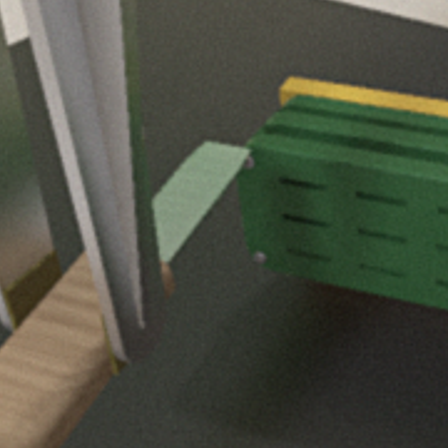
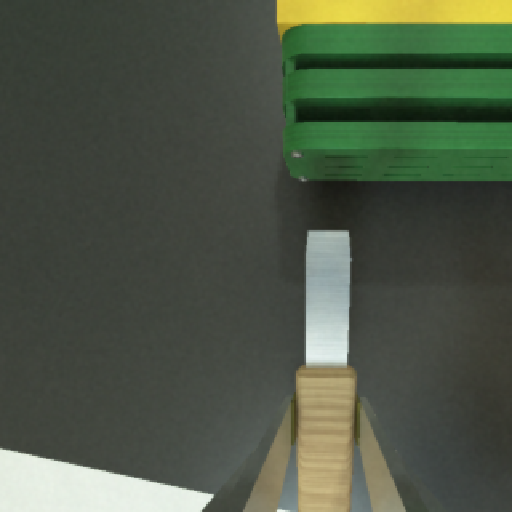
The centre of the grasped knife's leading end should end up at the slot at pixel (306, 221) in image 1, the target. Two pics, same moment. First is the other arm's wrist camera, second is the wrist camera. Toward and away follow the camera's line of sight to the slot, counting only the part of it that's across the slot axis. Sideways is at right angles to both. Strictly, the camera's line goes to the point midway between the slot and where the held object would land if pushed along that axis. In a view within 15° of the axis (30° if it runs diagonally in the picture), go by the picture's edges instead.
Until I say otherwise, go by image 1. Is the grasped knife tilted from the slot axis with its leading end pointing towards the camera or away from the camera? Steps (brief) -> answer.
If it were straight, the grasped knife would be seen about 43° from end-on
It's seen about 47° from end-on
Its back end leans 47 - 43 = 4° away from the camera, so its leading end points towards the camera
=> Towards

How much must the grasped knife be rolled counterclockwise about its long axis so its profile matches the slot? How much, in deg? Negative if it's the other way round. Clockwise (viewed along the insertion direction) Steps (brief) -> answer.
Across its leading end, its midline runs from (206, 142) to (250, 150)
Matched to the slot, that would run from (206, 142) to (250, 150)
So it's rolled about 0°
=> 0

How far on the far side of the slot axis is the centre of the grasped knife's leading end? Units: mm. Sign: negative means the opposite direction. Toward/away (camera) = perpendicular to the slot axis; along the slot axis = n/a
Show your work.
Image 1: leading end at (228, 146), slot at (306, 221)
Image 2: leading end at (328, 231), slot at (344, 166)
Let g be the gap along the axis, d the offset away from image 1's camera, and s the offset to the right in image 1
s ≈ -29.6 mm
In image 1 it looks -3.7 mm out along the axis: 0.68 g + 0.73 d + 0.06 s = -3.7
In image 2 it looks 17.7 mm out along the axis: 0.97 g + 0.18 d + 0.14 s = 17.7
Solving: g = 27.8 mm, d = -28.5 mm
=> -28.5

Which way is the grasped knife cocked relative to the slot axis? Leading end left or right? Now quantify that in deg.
Left, 3 degrees
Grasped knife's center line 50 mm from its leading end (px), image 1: (123, 278)
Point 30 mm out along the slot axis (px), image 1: (263, 279)
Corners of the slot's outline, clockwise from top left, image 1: (282, 213), (329, 222), (329, 228), (283, 219)
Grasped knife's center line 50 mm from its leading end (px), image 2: (326, 380)
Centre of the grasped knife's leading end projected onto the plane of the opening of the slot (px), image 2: (329, 130)
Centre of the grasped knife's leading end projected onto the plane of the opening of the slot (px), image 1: (275, 97)
